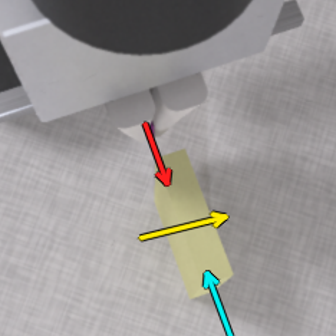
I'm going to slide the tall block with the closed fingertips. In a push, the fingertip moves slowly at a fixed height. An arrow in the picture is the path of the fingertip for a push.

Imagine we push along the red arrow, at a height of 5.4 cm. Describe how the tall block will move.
It slides along with almost no turn.
